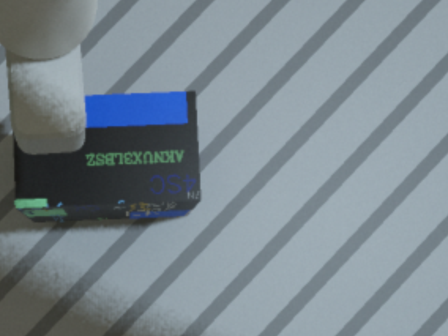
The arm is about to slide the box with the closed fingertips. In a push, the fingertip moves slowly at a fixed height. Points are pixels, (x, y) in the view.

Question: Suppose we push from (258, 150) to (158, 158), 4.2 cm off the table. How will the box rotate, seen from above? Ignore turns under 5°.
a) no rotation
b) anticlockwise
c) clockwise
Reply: a
